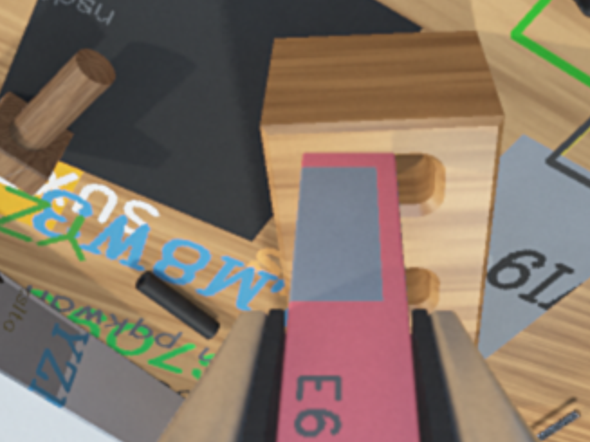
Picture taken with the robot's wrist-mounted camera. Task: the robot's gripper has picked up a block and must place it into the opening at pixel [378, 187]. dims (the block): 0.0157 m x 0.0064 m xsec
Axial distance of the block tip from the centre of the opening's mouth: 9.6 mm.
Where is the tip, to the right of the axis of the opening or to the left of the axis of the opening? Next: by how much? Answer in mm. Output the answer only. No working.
Left, 5.2 mm
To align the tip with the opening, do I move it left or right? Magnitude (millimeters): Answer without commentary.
Right, 5.2 mm
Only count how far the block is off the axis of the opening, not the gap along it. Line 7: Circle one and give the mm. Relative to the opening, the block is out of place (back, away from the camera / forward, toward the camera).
Forward, toward the camera, 14.1 mm
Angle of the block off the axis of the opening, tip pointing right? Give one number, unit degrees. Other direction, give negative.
1
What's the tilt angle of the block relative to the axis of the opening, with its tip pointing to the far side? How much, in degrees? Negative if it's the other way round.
0
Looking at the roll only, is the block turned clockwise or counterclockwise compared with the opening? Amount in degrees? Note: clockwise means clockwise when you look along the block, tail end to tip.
Clockwise, 3 degrees
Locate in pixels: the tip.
[348, 165]
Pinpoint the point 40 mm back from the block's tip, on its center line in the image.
[348, 374]
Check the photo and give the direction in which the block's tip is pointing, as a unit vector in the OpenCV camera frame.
[0.00, -0.59, 0.81]
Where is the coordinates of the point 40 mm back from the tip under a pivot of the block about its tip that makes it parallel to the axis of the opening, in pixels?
[351, 375]
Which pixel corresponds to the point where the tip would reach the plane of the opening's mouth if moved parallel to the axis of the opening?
[348, 131]
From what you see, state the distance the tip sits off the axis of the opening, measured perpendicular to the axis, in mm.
15.0 mm
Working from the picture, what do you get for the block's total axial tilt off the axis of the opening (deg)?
1 degree
